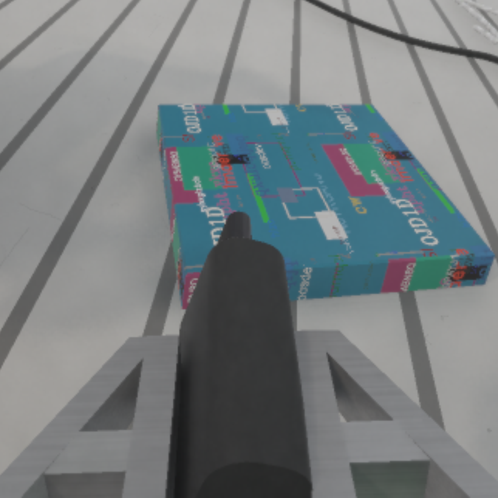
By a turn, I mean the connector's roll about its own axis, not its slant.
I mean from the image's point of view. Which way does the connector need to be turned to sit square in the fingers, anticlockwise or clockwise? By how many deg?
19 degrees anticlockwise
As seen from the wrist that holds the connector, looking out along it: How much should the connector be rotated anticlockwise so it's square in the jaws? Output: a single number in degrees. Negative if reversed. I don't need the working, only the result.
19
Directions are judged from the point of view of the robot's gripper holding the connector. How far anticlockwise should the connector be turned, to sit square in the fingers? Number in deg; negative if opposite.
19
